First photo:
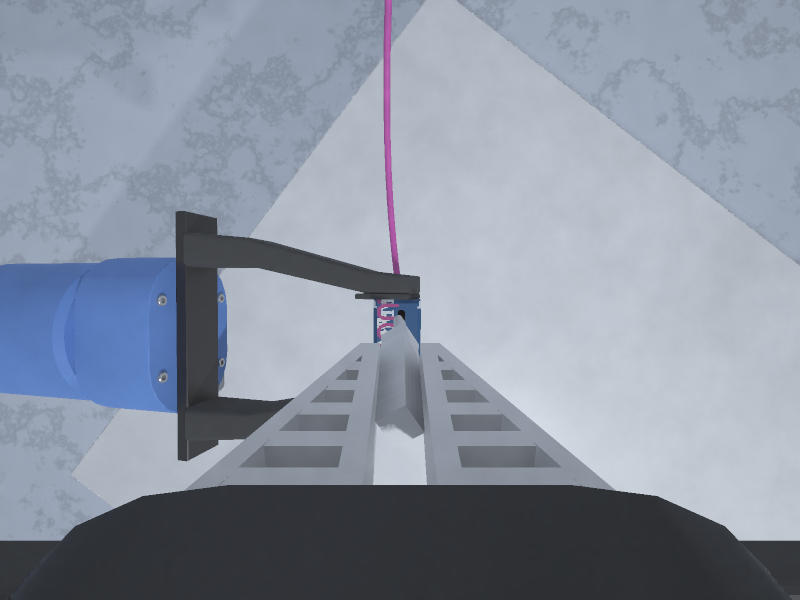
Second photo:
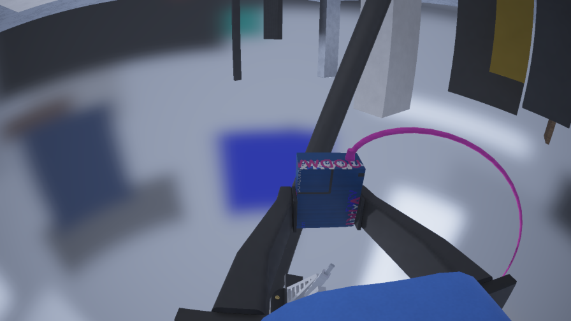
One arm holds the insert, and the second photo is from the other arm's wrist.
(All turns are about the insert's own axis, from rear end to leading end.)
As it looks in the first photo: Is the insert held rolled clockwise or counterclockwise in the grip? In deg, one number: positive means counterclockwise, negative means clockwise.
31.2
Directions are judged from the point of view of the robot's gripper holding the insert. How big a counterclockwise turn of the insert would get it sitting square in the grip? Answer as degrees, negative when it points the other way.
-31.2
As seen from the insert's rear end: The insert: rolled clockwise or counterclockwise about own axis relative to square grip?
counterclockwise
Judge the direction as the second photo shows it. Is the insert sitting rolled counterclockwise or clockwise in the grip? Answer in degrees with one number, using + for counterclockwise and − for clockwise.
-31.2
